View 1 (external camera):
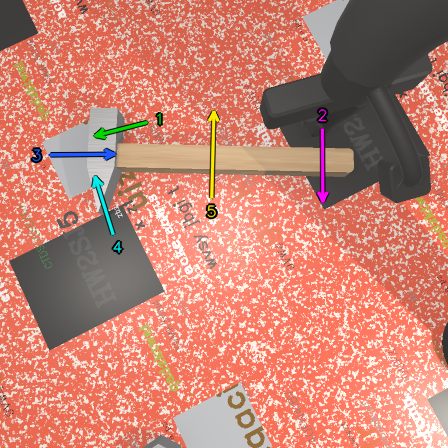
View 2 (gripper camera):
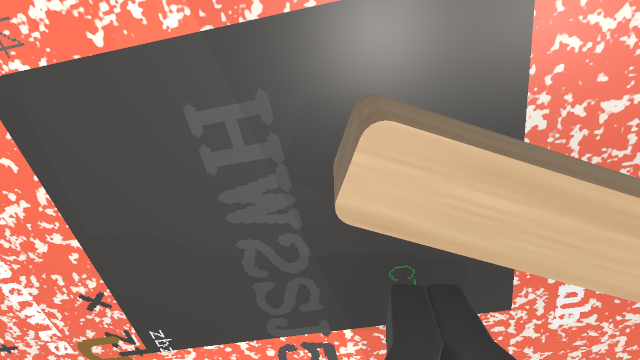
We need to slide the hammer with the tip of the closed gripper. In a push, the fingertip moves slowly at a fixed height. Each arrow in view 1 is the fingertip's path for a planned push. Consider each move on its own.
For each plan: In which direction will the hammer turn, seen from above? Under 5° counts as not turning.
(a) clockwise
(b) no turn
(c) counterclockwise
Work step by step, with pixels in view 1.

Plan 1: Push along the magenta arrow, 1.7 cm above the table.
Center of mass: (122, 154)
Path: (322, 129) to (322, 200)
Looking along the push, its line passes 20.6 cm left of the center of mass.
Pushing on the left turns it clockwise.
Answer: a

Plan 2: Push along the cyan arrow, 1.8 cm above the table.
Center of mass: (122, 154)
Path: (112, 233) to (95, 177)
Looking along the push, its line passes 3.3 cm left of the center of mass.
Pushing on the left turns it clockwise.
Answer: a
